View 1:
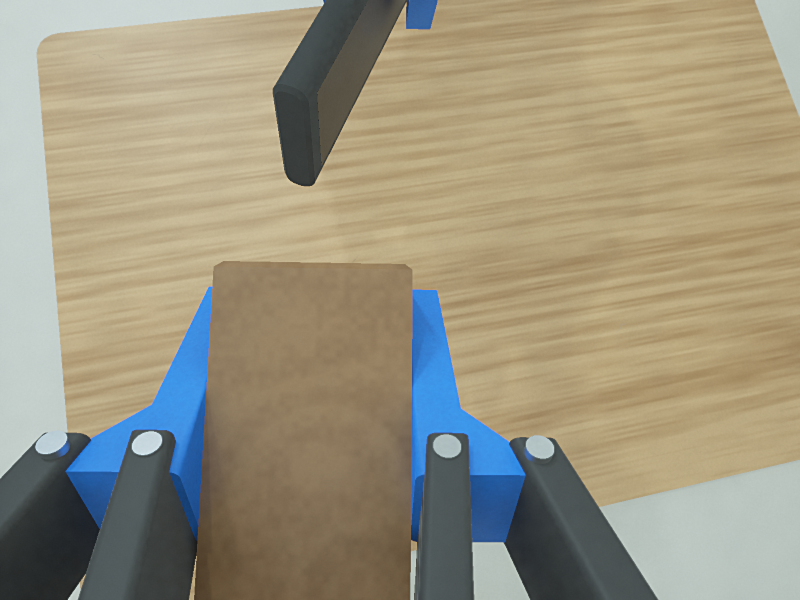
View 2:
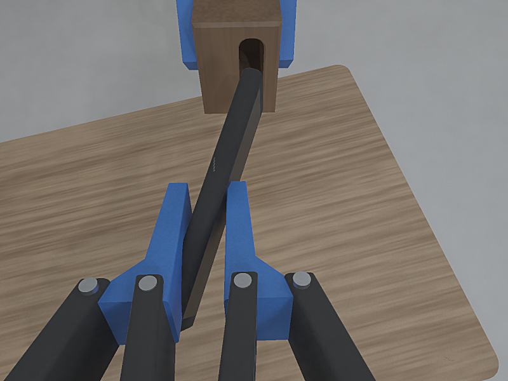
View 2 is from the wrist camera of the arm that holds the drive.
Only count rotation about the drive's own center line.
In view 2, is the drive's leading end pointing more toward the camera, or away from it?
away
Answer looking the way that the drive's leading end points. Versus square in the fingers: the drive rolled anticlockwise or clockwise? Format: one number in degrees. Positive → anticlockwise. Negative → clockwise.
3
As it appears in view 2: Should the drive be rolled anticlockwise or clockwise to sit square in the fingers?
clockwise
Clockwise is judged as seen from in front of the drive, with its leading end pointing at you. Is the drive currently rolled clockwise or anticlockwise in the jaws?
clockwise
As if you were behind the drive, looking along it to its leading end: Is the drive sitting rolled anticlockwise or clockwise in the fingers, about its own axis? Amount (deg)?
anticlockwise, 3°
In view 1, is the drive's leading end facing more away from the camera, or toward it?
toward
